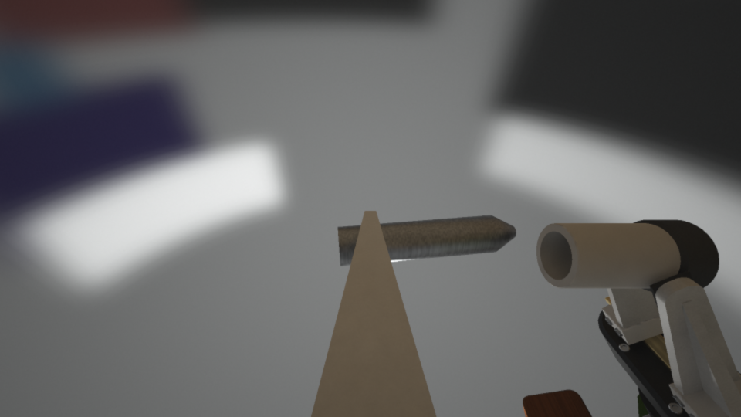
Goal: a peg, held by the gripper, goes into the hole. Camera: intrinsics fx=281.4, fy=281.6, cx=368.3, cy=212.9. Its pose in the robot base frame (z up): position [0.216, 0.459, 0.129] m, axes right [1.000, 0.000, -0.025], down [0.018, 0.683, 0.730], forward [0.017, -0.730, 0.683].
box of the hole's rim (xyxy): [540, 231, 572, 279]
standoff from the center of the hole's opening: 11.8 mm
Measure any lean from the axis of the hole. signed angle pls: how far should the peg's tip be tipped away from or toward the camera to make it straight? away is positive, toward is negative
-6°
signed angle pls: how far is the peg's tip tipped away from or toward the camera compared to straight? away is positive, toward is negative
+6°
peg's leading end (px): x=512, y=231
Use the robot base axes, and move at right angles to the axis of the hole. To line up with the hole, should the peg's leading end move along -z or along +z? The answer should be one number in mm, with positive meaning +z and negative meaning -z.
-1.1
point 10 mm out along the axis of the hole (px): x=530, y=255
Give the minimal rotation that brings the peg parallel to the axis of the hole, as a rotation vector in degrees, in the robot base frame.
[0, 1, 7]
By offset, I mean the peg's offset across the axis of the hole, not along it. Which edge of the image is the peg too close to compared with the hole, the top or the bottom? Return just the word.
top
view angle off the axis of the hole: 57 degrees
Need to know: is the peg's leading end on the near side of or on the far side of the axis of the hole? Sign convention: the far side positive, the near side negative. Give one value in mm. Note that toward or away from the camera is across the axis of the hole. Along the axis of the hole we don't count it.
+10.1
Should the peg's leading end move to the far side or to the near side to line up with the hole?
near side
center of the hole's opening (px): x=554, y=255
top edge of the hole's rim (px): x=553, y=231
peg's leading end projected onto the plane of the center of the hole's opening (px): x=538, y=231
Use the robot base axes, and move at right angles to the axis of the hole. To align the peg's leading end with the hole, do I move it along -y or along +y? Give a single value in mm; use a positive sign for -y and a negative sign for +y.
-14.2
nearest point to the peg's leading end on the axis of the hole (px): x=526, y=255
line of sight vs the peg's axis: 57 degrees
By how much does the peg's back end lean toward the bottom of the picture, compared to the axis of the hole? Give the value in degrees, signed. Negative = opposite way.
+5
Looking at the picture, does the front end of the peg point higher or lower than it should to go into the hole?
higher
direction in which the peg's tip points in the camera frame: [0.99, -0.07, 0.11]
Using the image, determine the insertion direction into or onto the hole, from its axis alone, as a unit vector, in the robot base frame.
[1.00, 0.00, -0.03]
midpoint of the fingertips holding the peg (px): x=370, y=234
